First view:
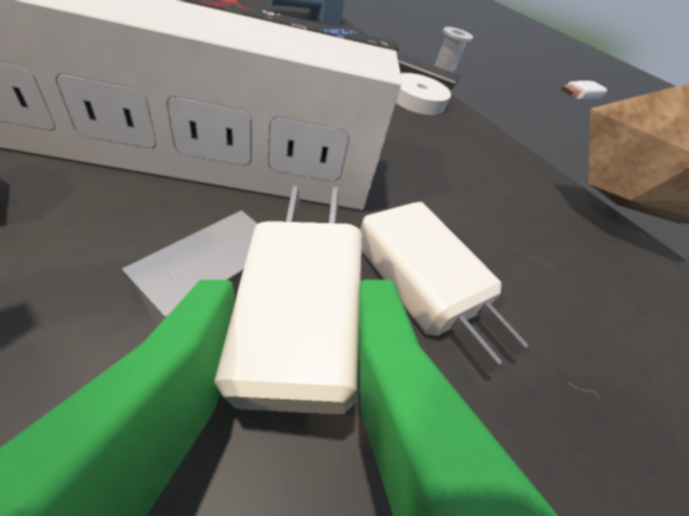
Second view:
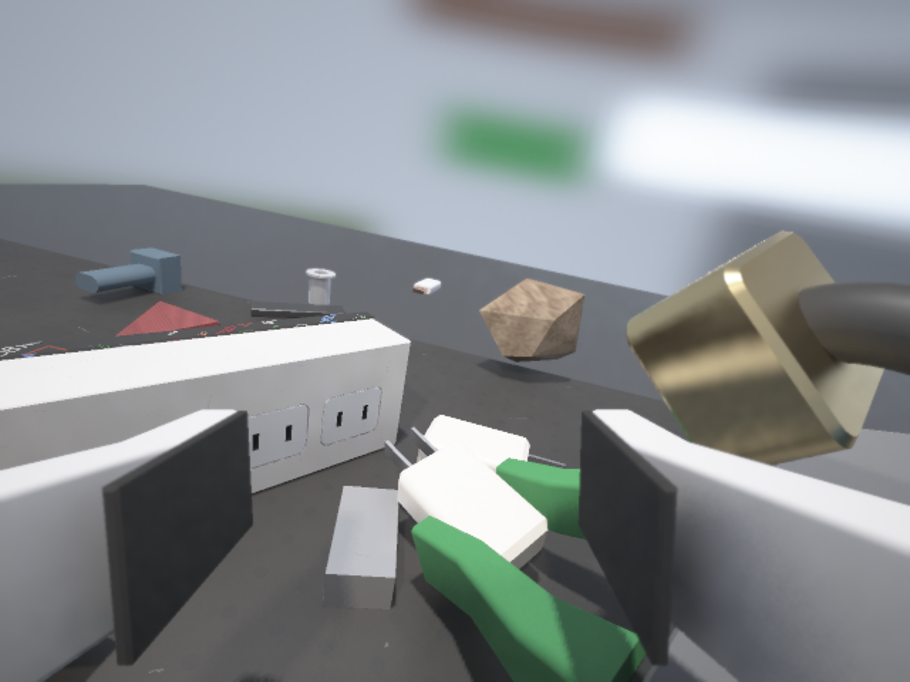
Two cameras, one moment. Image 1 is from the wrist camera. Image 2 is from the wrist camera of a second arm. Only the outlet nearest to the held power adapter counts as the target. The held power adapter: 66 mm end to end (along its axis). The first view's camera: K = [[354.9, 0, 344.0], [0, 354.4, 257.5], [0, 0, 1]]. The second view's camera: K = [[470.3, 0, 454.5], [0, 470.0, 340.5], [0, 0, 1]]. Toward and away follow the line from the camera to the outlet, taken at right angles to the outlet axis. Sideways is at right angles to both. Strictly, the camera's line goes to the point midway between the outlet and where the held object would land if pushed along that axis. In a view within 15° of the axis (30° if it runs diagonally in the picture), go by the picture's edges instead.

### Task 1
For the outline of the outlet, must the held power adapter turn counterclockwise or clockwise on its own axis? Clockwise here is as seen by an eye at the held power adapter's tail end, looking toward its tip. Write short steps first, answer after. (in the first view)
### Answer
Across its tip, its midline runs from (294, 192) to (337, 193)
Matched to the outlet, that would run from (294, 189) to (337, 197)
So it's rolled about 11° counterclockwise
Answer: clockwise

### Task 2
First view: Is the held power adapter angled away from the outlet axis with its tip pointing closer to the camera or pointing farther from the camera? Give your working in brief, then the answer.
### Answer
Tip at (316, 193)
50 mm back along its center line: (296, 337)
If it were straight, that would be at (298, 326)
The difference has a component of 12.5 px farther from the camera
At about 2.17 px/mm, that's 12.5 / 2.17 = 5.8 mm
Its tail end leans asin(5.8 / 50) = 7° that way, so its tip points closer to the camera
Answer: closer
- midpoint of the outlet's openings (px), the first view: (307, 151)
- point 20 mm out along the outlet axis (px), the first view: (301, 183)
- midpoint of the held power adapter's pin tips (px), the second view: (398, 439)
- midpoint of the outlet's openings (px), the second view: (352, 415)
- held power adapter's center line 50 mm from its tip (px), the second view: (485, 526)
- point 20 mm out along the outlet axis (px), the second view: (379, 438)
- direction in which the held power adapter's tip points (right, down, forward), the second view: [-0.66, -0.47, 0.59]
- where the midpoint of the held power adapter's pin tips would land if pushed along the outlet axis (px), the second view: (363, 410)
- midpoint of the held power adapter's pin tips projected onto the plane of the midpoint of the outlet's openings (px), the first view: (321, 151)

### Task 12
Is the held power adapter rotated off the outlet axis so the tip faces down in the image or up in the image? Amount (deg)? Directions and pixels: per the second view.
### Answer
up, 5°

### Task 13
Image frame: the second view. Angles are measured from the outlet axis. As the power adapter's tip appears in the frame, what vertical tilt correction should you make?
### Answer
Tip tilted down
